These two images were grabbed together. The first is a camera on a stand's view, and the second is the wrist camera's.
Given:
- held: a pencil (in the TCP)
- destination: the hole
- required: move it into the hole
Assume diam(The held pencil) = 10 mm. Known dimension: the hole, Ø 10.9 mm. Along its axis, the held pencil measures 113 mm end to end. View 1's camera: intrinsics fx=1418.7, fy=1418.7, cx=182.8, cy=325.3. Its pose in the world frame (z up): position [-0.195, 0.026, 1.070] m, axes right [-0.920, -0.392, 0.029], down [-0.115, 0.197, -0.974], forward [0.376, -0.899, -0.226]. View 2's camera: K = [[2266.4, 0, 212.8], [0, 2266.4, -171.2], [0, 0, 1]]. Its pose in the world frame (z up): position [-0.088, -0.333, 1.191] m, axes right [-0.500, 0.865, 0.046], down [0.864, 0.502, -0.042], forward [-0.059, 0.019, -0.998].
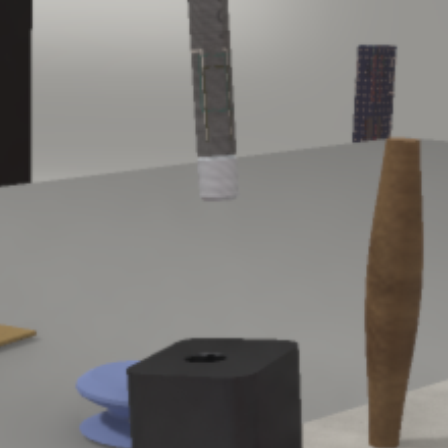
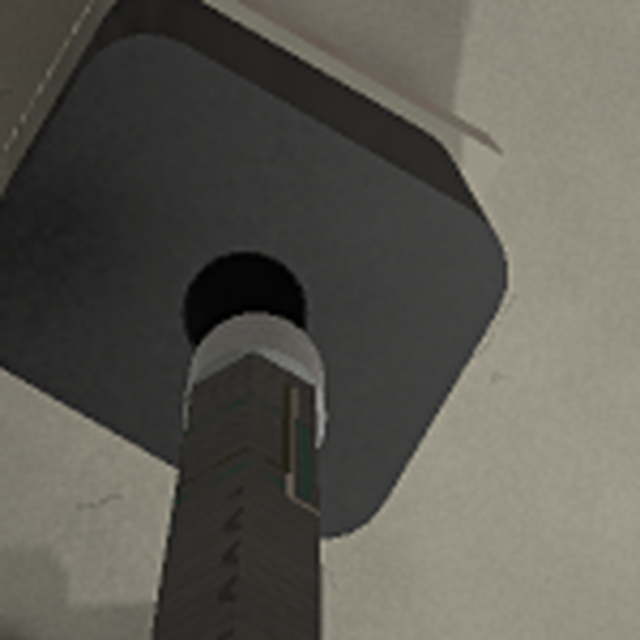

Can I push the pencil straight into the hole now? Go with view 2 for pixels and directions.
No. Swing the pencil's tail end 2° to the right, pivoting on its leading end. Shift the pencil 5.5 mm toward the bottom of the picture. Then push it straight in.
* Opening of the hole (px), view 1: x=206, y=357
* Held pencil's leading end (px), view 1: x=219, y=200
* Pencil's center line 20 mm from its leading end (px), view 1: x=214, y=120
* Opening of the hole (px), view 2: x=245, y=313
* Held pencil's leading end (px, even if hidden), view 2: x=257, y=376
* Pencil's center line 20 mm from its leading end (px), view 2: x=251, y=461
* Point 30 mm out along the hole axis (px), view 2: x=250, y=408
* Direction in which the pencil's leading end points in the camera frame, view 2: [0.04, -0.04, 1.00]
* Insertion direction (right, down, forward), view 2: [0.00, -0.04, 1.00]
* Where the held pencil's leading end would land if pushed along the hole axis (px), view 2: x=248, y=254
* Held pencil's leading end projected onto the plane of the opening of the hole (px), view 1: x=227, y=356

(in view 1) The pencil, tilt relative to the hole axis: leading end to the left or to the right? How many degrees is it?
0°
